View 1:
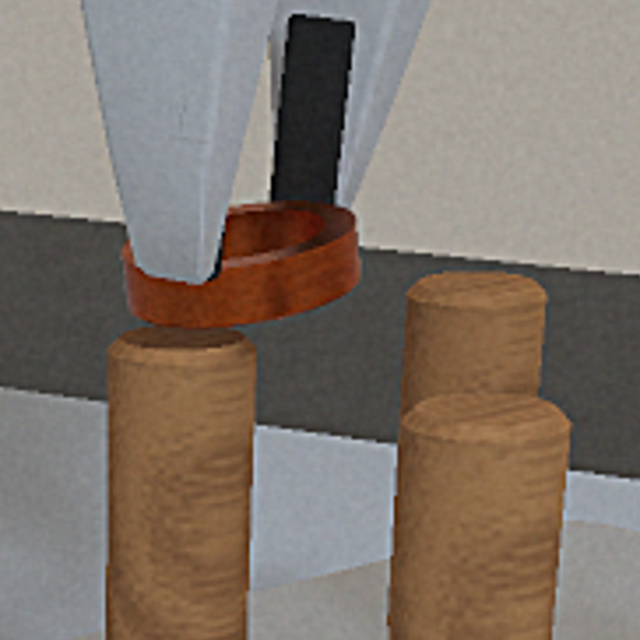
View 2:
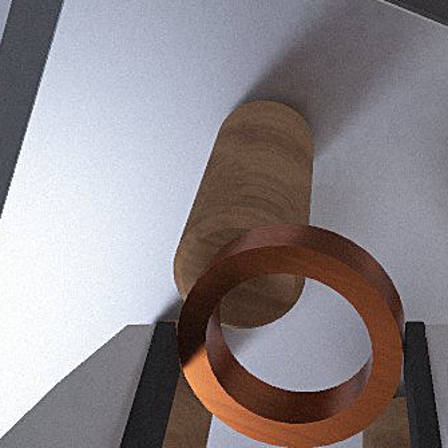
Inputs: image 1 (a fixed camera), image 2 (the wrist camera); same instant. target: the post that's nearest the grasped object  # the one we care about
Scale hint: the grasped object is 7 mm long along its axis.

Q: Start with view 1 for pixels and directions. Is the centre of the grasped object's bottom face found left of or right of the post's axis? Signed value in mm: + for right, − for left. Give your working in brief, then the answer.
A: Leading end at (243, 292), post at (182, 337)
Gap along the axis ≈ 4.2 mm
Pushed straight on, it lands at (242, 327)
Its miss has a component of 60.0 px right
Scale that way ≈ 8.22 px/mm
Offset = 60.0 / 8.22 = 7.3 mm
Answer: 7.3
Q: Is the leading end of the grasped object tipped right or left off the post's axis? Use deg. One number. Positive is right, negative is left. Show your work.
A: Leading end at (243, 292)
10 mm back along its center line: (235, 207)
If it were straight, that would be at (246, 205)
The difference has a component of 10.5 px left
At about 8.37 px/mm, that's 10.5 / 8.37 = 1.3 mm
Its rear end leans asin(1.3 / 10) = 7° that way, so its leading end points right
Answer: 7
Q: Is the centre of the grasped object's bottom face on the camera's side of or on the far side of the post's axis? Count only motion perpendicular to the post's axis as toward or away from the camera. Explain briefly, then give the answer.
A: View 1: leading end at (243, 292), post at (182, 337)
View 2: leading end at (297, 322), post at (238, 278)
Let g be the gap along the axis, d the offset away from view 1's camera, and s the offset to the right in view 1
s ≈ 7.3 mm
In view 1 it looks 5.2 mm out along the axis: 0.98 g + 0.2 d = 5.2
In view 2 it looks 8.8 mm across the axis (right is positive): 0.78 d + 0.63 s = 8.8
Solving: g = 4.2 mm, d = 5.4 mm
Answer: far side
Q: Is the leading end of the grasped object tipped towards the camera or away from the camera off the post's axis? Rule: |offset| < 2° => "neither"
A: away
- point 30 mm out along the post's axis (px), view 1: (187, 69)
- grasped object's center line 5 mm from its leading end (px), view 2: (290, 342)
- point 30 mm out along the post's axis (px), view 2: (205, 437)
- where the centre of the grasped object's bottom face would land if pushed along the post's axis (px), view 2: (299, 304)
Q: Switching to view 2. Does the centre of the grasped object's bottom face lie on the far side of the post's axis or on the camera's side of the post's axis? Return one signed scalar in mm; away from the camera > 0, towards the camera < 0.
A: 2.9
